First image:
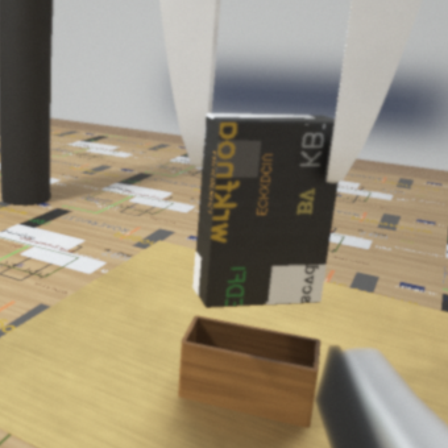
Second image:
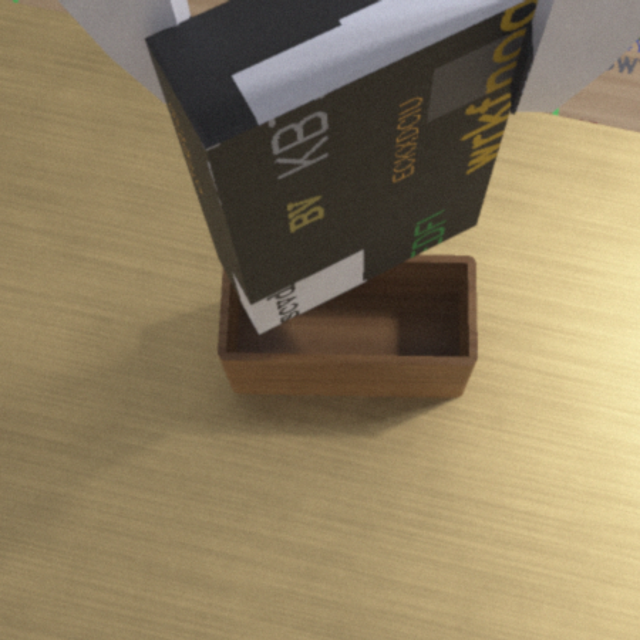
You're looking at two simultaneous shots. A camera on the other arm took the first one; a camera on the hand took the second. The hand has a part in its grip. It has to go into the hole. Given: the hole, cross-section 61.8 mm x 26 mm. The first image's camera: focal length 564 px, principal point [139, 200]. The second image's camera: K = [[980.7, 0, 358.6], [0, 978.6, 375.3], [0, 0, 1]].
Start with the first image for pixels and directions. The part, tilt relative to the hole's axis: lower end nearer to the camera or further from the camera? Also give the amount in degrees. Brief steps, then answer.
If it were straight, the part would be seen about 64° from end-on
It's seen about 65° from end-on
Its upper end leans 65 - 64 = 1° further from the camera, so its lower end points nearer to the camera
So: Nearer, 1°
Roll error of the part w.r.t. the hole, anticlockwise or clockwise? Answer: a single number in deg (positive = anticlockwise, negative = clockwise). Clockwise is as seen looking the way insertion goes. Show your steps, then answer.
Across its lower end, its midline runs from [200, 298] to [308, 293]
Matched to the hole, that would run from [199, 286] to [315, 306]
So it's rolled about 29° anticlockwise
So: 29
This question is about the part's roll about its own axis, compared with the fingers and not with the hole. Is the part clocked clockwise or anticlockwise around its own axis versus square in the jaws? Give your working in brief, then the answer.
Across its lower end, its midline runs from [200, 298] to [308, 293]
Square in the fingers, that would run from [199, 286] to [315, 306]
So it's rolled about 29° anticlockwise
So: Anticlockwise
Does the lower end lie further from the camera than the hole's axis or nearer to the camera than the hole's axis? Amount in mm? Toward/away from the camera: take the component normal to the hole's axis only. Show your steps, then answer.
The first image: lower end at [255, 296], hole at [251, 340]
The second image: lower end at [348, 243], hole at [348, 307]
Let g be the gap along the axis, d the offset away from the first image's camera, and s the offset to the right in the first image
s ≈ -0.3 mm
In the first image it looks 21.1 mm out along the axis: 0.86 g + 0.5 d = 21.1
In the second image it looks 14.7 mm out along the axis: 0.35 g - 0.93 d - 0.07 s = 14.7
Solving: g = 27.7 mm, d = -5.4 mm
So: Nearer, 5.4 mm
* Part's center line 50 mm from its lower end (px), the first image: [266, 196]
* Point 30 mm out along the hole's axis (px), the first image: [257, 286]
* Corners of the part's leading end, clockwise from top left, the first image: [195, 289], [300, 285], [318, 302], [206, 308]
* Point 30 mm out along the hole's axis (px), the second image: [348, 260]
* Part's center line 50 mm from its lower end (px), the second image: [347, 133]
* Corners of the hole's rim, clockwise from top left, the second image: [231, 258], [468, 262], [469, 357], [225, 352]
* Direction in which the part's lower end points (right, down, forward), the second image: [-0.01, 0.27, 0.96]
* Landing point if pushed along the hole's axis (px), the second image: [348, 287]
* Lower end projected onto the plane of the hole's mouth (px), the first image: [250, 346]
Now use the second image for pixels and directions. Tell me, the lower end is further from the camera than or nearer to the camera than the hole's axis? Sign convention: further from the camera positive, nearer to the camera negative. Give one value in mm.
5.4
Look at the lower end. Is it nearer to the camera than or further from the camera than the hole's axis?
Further
